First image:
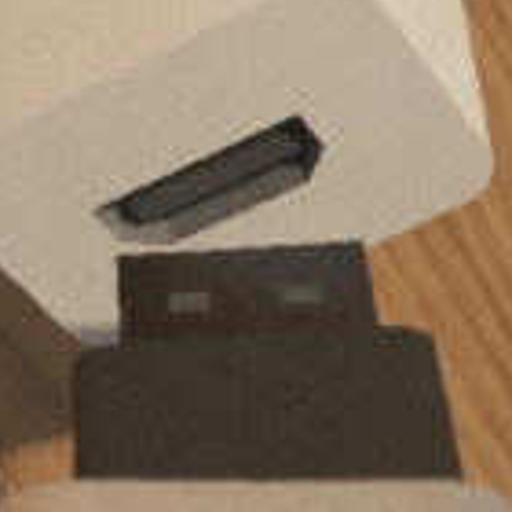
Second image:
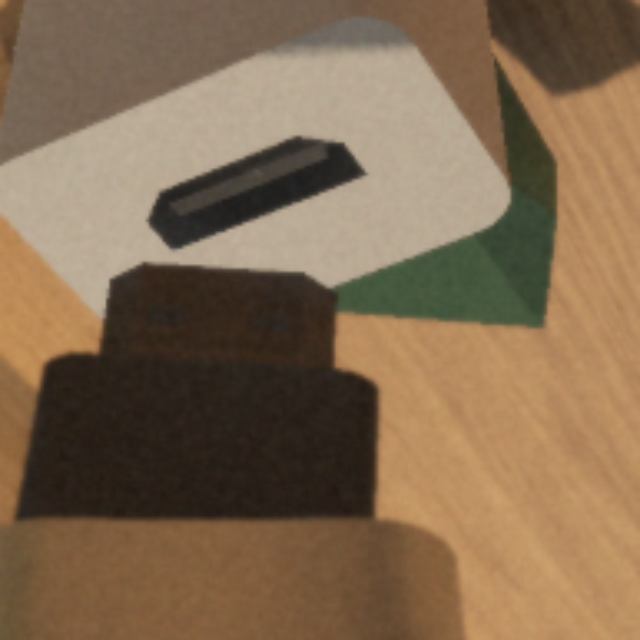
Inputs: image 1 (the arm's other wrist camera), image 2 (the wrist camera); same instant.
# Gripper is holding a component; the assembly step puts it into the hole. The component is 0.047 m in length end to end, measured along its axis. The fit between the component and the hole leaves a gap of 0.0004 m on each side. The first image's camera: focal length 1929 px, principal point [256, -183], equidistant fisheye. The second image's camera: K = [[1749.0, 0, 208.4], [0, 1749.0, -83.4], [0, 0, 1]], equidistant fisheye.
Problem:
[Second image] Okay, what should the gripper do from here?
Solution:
Swing the component's tail end 2.7 deg right, pivoting on its leading end. Roll it 31.2 deg counterclockwise, as seen from its tail end. Move the component 1 mm right and 1 mm toward the camera. Then guide it straight in.
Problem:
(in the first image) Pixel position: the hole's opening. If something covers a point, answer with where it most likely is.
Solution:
[214, 189]
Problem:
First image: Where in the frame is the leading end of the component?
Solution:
[239, 272]
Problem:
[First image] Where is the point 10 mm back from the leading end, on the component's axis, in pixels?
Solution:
[255, 402]
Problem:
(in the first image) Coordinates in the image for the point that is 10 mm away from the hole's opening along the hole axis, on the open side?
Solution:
[219, 311]
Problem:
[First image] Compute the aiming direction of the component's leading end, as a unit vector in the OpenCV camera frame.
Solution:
[-0.09, -0.52, 0.85]
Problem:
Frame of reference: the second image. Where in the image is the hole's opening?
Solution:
[247, 189]
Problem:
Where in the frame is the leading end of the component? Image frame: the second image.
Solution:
[223, 288]
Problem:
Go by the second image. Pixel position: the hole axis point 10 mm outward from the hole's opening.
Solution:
[243, 305]
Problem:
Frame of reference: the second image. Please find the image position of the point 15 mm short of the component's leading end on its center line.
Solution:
[201, 490]
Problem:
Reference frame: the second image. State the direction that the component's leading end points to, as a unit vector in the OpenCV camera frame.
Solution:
[0.09, -0.61, 0.79]
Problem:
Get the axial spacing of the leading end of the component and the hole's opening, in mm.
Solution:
8 mm
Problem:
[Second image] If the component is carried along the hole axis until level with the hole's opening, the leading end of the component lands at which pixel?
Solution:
[228, 198]
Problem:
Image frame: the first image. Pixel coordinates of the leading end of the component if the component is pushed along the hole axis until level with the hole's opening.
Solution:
[235, 178]
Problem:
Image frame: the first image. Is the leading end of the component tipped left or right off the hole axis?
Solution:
left
